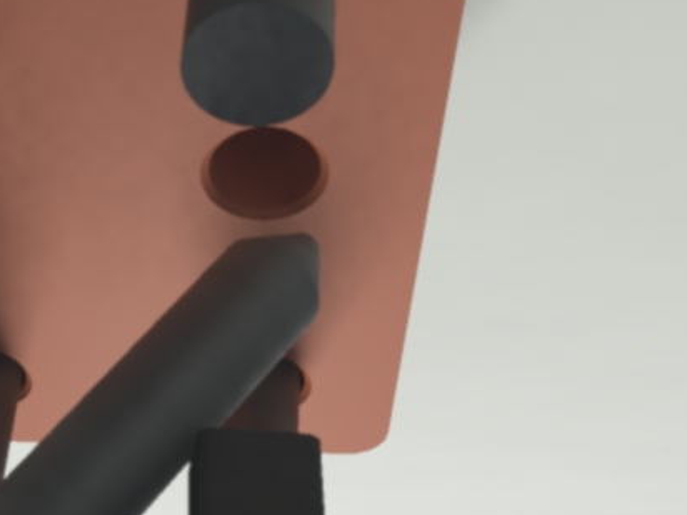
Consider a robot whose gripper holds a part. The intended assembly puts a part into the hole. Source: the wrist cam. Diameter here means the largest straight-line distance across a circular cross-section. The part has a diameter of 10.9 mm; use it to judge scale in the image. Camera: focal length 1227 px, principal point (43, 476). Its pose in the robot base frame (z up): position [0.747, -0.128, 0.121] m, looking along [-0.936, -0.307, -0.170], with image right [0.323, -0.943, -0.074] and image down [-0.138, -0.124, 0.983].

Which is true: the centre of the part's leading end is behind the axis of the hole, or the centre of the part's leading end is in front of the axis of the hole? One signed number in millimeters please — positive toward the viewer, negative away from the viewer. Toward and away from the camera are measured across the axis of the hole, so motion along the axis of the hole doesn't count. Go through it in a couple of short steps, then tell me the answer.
Leading end at (306, 245), hole at (264, 175)
Gap along the axis ≈ 16.1 mm
Pushed straight in, it lands at (310, 131)
Its miss has a component of 43.7 px toward the viewer
Scale that way ≈ 7.08 px/mm
Offset = 43.7 / 7.08 = 6.2 mm
Answer: 6.2
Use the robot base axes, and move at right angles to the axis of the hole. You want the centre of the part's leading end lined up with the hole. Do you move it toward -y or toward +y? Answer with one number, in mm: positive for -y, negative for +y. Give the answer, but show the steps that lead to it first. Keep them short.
Move to the right ≈ -4.7 mm, along [0.48, -0.88, 0.00]
Move away from the viewer ≈ 6.2 mm, along [-0.81, -0.45, 0.38]
y: -4.7 × -0.88 + 6.2 × -0.45 = 1.3 mm
Answer: -1.3
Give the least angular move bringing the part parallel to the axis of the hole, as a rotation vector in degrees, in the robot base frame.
[27, 10, -12]
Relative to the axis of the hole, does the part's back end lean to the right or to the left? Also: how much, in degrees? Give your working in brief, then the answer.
Leading end at (306, 245)
30 mm back along its center line: (122, 444)
If it were straight, that would be at (299, 506)
The difference has a component of 179.4 px to the left
At about 11.65 px/mm, that's 179.4 / 11.65 = 15.4 mm
Its back end leans asin(15.4 / 30) = 31° that way, so its leading end points to the right
Answer: 31 degrees left
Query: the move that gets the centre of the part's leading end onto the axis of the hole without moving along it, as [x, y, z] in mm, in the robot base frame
[-7.3, 1.3, 2.3]
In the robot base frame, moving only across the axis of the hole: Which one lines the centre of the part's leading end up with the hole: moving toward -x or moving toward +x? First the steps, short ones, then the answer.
Move to the right ≈ -4.7 mm, along [0.48, -0.88, 0.00]
Move away from the viewer ≈ 6.2 mm, along [-0.81, -0.45, 0.38]
x: -4.7 × 0.48 + 6.2 × -0.81 = -7.3 mm
Answer: -x
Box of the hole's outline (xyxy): [208, 132, 320, 214]
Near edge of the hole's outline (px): (265, 132)
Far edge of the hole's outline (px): (263, 214)
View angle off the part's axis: 50 degrees
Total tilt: 31 degrees
